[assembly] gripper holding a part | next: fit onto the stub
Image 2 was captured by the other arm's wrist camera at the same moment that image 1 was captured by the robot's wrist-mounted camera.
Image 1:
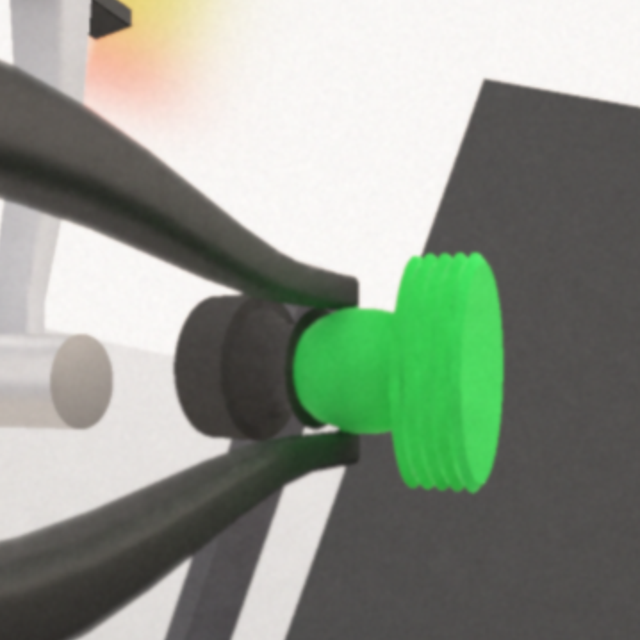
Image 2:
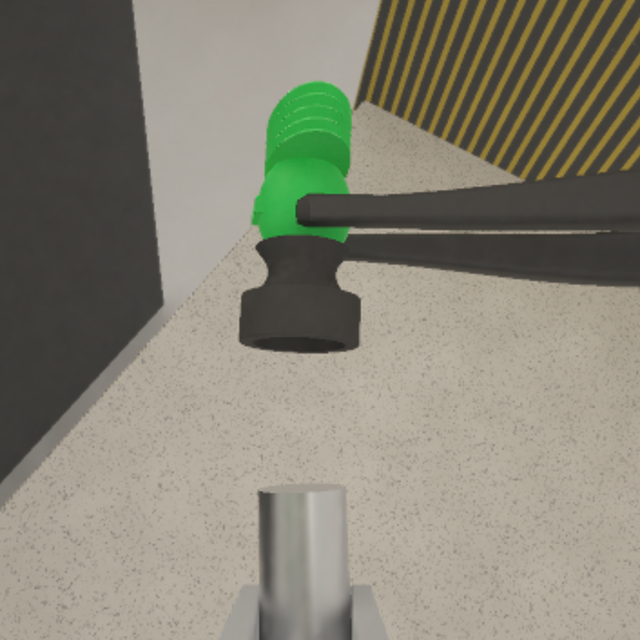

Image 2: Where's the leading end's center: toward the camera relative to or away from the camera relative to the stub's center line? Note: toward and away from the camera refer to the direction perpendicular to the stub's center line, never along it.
Toward
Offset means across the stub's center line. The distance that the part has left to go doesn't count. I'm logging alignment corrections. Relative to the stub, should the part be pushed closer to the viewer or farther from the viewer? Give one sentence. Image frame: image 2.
It should be pushed farther from the viewer.
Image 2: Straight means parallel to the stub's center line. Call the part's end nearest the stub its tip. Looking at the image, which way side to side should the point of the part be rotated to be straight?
Right
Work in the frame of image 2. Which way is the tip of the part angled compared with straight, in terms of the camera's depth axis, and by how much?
Toward the camera, 2°
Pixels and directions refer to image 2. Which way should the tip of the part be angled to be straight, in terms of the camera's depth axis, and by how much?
Away from the camera, 2°
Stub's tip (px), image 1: [82, 381]
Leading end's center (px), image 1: [217, 366]
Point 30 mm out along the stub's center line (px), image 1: [217, 382]
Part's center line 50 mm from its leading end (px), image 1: [471, 373]
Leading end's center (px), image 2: [299, 344]
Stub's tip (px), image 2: [302, 487]
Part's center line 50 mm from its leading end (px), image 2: [307, 132]
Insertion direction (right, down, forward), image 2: [0.03, 0.98, -0.19]
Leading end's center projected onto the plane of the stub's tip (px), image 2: [303, 489]
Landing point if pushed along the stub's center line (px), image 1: [83, 366]
